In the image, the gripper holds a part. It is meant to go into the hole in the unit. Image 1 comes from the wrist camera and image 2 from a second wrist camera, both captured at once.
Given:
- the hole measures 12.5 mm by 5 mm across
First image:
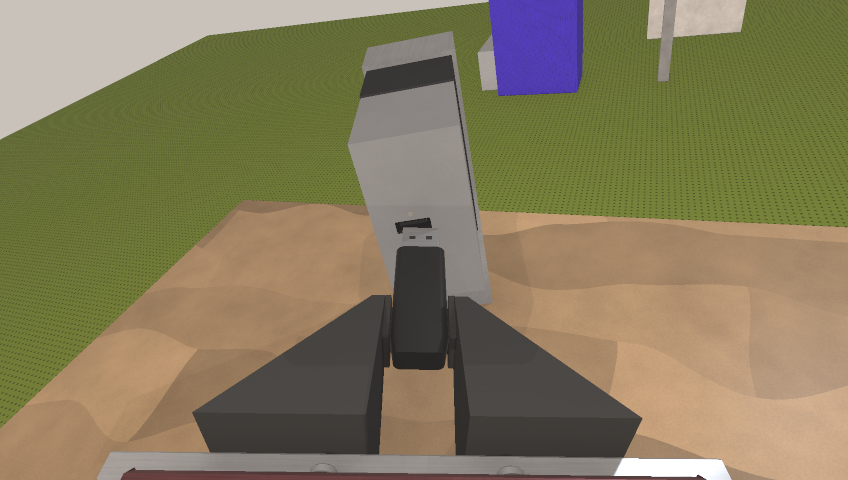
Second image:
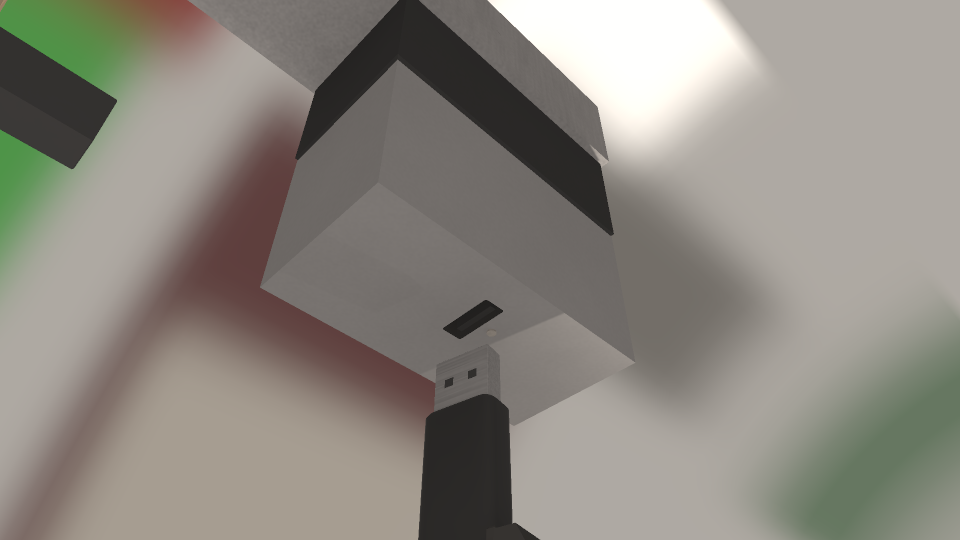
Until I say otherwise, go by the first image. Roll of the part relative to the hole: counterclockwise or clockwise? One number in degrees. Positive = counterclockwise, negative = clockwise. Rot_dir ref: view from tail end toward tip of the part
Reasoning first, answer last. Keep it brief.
Across its tip, its midline runs from [402, 232] to [438, 233]
Matched to the hole, that would run from [403, 235] to [438, 230]
So it's rolled about 12° clockwise
So: -12

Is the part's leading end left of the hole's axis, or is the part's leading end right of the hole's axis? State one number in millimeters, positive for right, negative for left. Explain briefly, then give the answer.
Tip at [420, 232], hole at [413, 225]
Gap along the axis ≈ 7.1 mm
Pushed straight in, it lands at [421, 220]
Its miss has a component of 7.3 px right
Scale that way ≈ 2.87 px/mm
Offset = 7.3 / 2.87 = 2.5 mm
So: +2.5

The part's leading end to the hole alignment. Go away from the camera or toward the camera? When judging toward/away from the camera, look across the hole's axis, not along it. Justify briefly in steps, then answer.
The first image: tip at [420, 232], hole at [413, 225]
The second image: tip at [467, 359], hole at [472, 320]
Let g be the gap along the axis, d the offset away from the first image's camera, and s the offset to the right in the first image
s ≈ 2.5 mm
In the first image it looks 2.3 mm out along the axis: 0.58 g + 0.81 d - 0.01 s = 2.3
In the second image it looks 7.6 mm out along the axis: 0.77 g - 0.53 d + 0.36 s = 7.6
Solving: g = 7.2 mm, d = -2.3 mm
So: Away
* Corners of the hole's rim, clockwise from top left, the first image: [394, 222], [429, 217], [432, 228], [397, 234]
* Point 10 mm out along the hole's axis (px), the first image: [413, 243]
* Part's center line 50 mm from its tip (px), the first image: [419, 348]
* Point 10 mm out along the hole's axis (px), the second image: [472, 361]
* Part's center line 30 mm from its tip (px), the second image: [465, 507]
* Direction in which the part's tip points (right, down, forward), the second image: [0.00, -0.72, 0.69]
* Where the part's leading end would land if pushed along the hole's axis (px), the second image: [468, 330]
